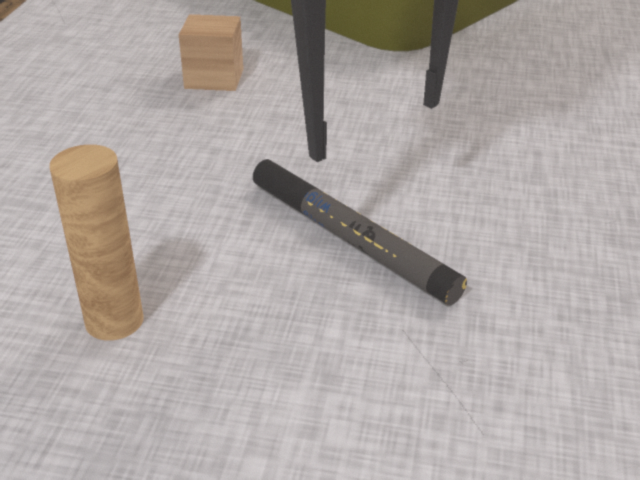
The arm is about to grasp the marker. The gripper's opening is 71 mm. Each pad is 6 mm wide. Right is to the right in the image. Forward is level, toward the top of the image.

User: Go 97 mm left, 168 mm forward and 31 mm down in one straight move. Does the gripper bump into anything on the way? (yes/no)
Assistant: no
